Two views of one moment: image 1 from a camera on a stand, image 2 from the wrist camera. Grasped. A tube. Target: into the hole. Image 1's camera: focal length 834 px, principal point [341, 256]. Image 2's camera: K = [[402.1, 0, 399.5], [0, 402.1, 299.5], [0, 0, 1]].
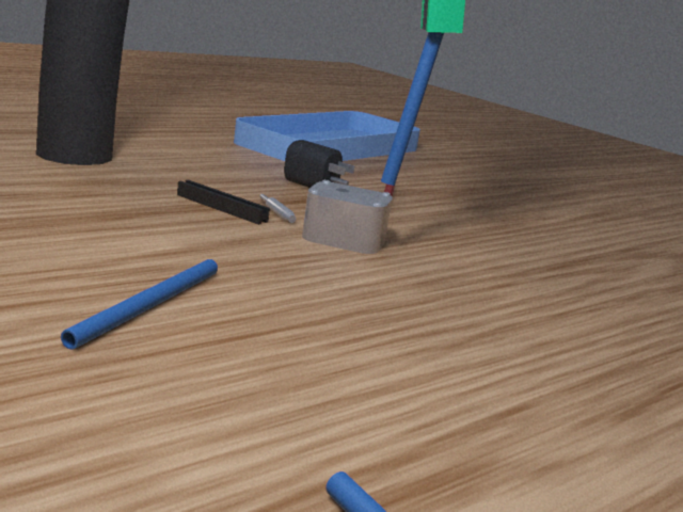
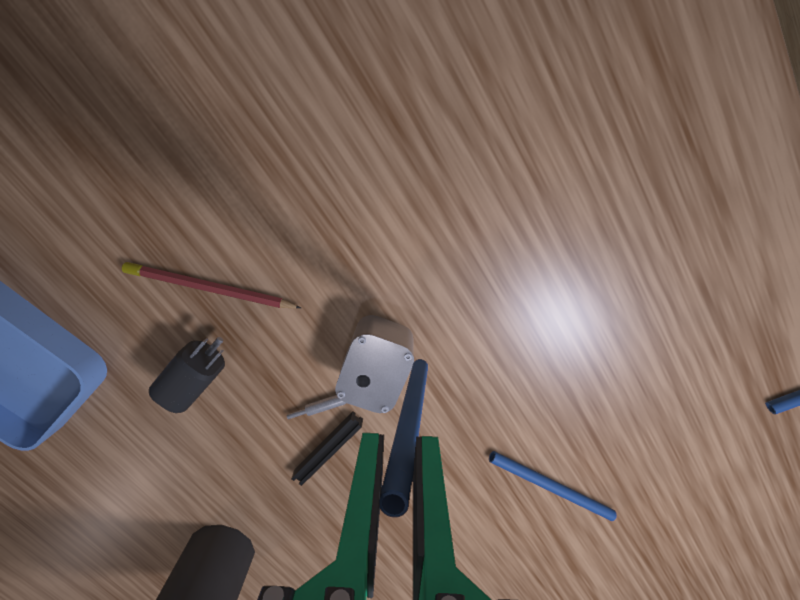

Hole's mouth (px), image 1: [343, 190]
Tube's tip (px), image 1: [387, 183]
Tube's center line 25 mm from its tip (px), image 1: [399, 146]
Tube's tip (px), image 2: [420, 366]
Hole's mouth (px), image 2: [363, 381]
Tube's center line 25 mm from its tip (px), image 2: [417, 382]
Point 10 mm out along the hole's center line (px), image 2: [361, 389]
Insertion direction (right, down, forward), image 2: [0.02, -0.35, 0.94]
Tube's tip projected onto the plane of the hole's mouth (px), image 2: [419, 352]
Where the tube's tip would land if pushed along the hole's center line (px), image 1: [383, 209]
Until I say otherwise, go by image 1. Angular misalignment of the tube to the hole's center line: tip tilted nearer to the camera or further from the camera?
Nearer
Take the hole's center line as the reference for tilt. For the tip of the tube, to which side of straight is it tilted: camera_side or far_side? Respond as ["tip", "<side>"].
["tip", "camera_side"]
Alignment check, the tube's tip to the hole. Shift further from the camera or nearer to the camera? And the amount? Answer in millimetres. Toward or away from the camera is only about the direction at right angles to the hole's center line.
33 mm further
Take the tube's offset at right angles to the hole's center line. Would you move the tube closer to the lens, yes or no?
No
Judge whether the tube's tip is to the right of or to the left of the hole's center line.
Right
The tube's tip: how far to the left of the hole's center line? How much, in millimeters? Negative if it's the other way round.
-29
